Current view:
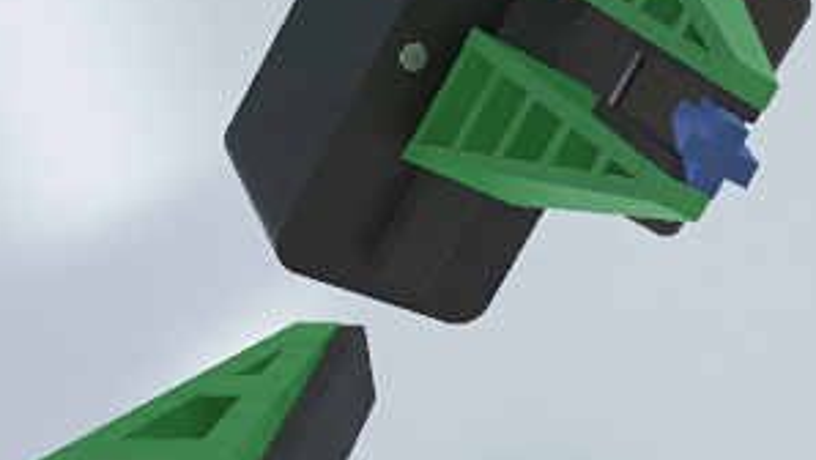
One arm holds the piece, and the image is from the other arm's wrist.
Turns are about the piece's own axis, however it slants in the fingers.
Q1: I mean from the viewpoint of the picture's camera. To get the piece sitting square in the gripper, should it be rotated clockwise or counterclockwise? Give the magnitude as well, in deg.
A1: Clockwise, 3 degrees

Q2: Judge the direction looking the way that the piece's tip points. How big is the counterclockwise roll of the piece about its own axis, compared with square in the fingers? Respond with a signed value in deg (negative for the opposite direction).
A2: -3
